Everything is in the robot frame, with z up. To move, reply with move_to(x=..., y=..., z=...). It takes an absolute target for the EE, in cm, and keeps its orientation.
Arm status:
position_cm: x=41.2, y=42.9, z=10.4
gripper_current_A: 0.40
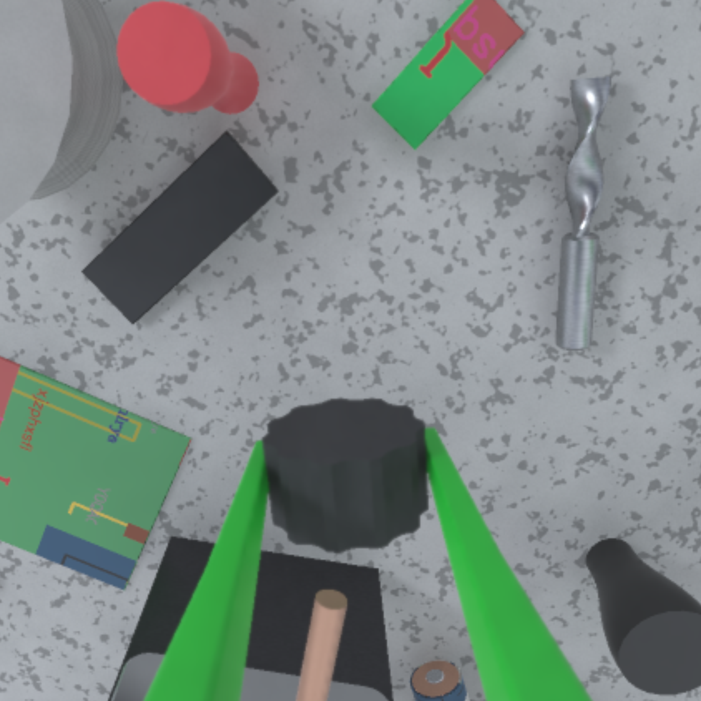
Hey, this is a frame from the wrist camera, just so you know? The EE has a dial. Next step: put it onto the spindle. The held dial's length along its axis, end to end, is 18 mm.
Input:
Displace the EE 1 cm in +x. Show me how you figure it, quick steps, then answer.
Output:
Now at x=41.2, y=42.9, z=10.4
Move by x=1.0, y=0.0, z=0.0
x: 41.2 + 1.0 = 42.2
y: 42.9 + 0.0 = 42.9
z: 10.4 + 0.0 = 10.4
Answer: move_to(x=42.2, y=42.9, z=10.4)
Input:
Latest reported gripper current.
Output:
0.40 A
